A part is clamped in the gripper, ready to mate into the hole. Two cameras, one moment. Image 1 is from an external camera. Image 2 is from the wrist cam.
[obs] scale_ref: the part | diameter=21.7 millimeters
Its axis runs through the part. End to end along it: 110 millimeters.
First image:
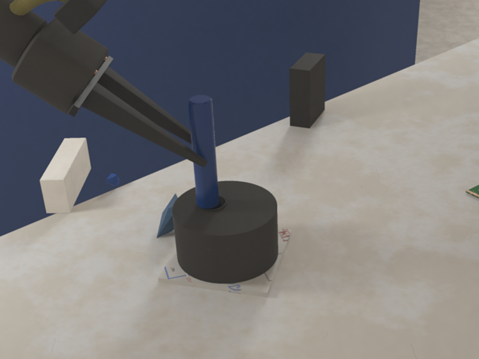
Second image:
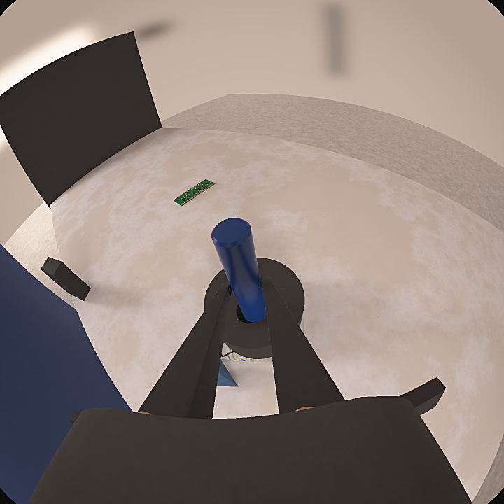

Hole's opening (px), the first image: (211, 202)
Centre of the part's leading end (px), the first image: (208, 204)
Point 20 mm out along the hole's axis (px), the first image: (209, 184)
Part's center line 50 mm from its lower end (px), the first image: (204, 158)
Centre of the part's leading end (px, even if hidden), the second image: (254, 312)
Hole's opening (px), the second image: (250, 310)
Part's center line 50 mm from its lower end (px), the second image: (246, 286)
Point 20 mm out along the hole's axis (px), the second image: (247, 301)
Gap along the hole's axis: 0.1 mm
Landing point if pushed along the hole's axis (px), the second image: (254, 312)
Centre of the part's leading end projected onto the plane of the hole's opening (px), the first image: (208, 204)
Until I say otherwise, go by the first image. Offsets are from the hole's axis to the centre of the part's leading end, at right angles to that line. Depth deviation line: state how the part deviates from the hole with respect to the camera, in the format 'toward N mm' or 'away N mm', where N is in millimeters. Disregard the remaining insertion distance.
toward 3.5 mm
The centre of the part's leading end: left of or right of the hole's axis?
Left
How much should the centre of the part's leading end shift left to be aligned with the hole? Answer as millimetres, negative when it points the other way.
-3.2
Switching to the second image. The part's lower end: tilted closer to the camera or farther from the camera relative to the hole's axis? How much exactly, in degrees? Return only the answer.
0°
